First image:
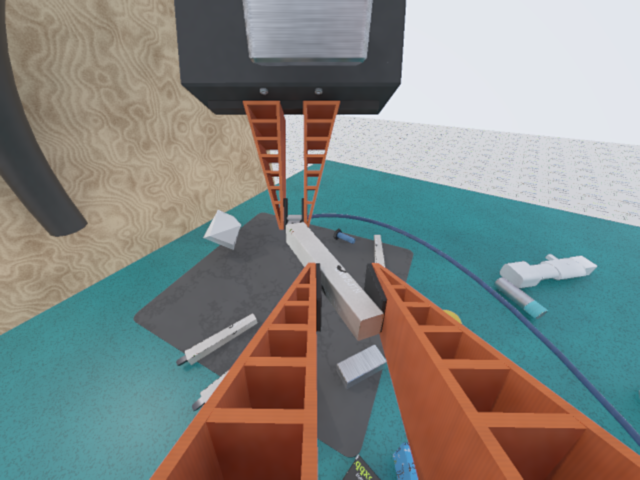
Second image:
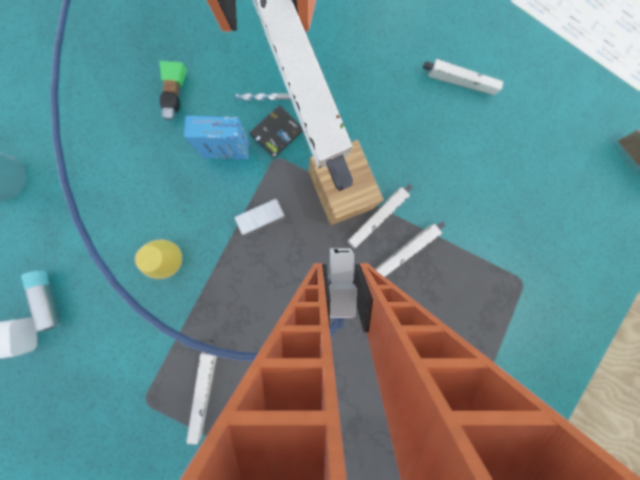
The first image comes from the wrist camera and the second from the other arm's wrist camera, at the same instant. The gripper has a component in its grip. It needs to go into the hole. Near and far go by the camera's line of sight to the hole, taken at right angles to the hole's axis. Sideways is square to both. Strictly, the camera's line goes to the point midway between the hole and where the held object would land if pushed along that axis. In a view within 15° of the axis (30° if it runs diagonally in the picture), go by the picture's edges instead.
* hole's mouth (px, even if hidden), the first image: [293, 230]
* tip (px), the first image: [290, 225]
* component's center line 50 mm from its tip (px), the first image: [325, 270]
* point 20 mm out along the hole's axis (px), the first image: [290, 239]
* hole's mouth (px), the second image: [341, 251]
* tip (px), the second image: [346, 188]
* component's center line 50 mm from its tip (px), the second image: [283, 32]
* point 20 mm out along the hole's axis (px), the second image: [343, 198]
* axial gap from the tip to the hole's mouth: 24.0 mm
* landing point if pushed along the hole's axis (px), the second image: [343, 259]
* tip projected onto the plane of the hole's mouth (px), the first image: [293, 217]
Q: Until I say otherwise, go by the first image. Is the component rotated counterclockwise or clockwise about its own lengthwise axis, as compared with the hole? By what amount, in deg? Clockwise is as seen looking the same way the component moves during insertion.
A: Hard to tell from this view: somewhere between 10° clockwise and 22° counterclockwise. I'd look again from closer, or from another side.
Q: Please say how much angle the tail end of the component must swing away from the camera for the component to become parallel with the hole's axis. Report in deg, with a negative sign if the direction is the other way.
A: -1
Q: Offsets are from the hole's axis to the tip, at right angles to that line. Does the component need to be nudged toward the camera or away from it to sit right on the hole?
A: Away from it
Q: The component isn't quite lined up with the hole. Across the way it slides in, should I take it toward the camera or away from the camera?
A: away
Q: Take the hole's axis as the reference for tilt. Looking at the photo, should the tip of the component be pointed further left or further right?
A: It should be pointed further right.
